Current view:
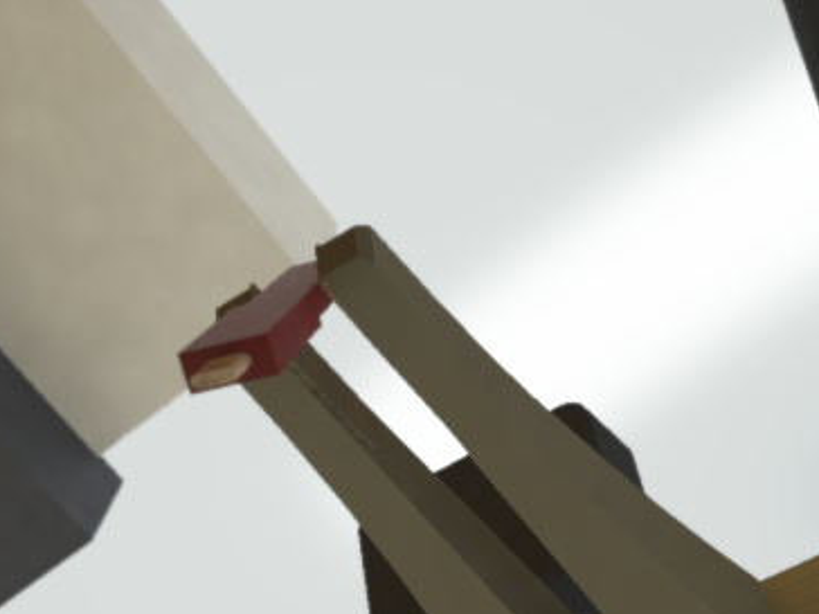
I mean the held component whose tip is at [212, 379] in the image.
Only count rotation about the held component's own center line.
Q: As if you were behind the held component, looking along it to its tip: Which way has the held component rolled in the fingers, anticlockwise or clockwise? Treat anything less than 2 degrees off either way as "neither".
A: anticlockwise
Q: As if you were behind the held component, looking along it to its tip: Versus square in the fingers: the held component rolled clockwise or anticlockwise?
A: anticlockwise
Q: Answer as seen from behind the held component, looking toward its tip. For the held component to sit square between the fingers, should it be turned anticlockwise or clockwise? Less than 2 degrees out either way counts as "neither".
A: clockwise
